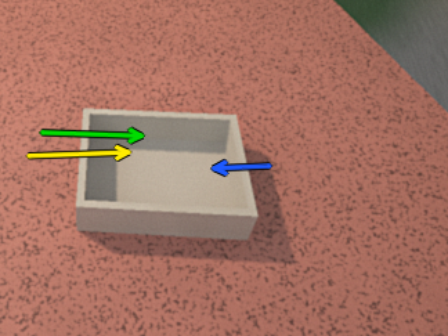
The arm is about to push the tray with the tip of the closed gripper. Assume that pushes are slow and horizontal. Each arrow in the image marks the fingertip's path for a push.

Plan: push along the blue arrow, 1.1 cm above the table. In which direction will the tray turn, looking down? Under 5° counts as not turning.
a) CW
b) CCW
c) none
c
